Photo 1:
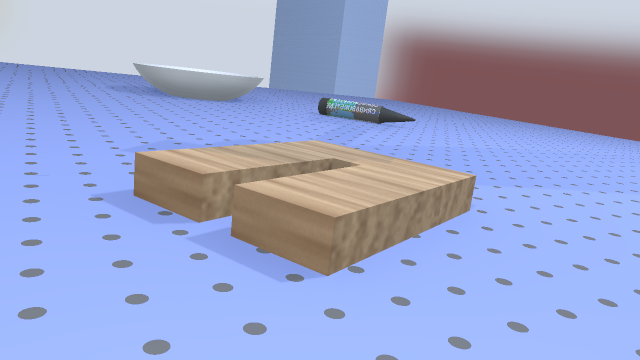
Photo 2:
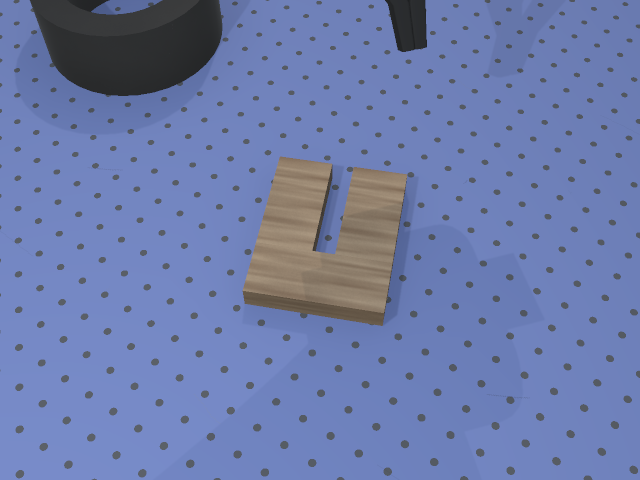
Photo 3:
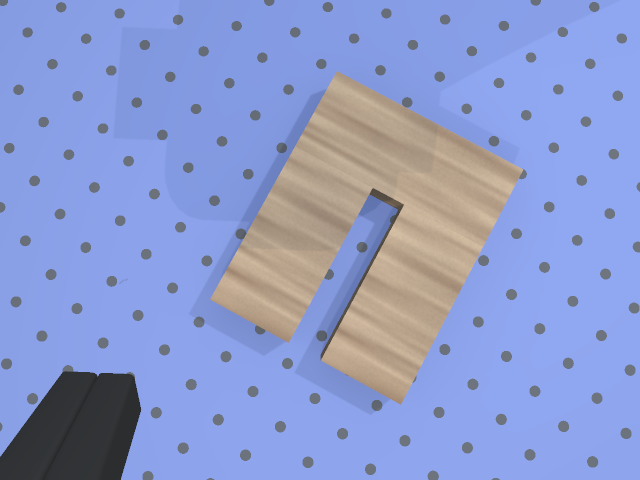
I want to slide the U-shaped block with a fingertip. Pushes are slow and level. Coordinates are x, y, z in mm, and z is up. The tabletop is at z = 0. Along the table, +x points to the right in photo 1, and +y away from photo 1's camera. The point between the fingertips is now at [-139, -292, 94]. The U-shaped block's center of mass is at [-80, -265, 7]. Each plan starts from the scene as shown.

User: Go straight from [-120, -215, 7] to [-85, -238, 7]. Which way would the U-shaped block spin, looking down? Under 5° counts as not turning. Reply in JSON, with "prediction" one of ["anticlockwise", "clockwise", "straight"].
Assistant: {"prediction": "clockwise"}

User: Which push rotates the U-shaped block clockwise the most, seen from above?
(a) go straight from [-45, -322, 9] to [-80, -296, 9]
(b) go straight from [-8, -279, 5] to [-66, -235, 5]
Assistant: (a)

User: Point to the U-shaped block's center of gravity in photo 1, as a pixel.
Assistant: [323, 183]

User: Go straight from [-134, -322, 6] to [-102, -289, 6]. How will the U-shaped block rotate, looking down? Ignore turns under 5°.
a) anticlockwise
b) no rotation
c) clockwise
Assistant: b

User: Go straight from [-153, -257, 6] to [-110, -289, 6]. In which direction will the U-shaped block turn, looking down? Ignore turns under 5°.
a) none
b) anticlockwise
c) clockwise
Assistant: b

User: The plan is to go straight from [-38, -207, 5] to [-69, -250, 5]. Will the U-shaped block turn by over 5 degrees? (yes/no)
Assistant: no
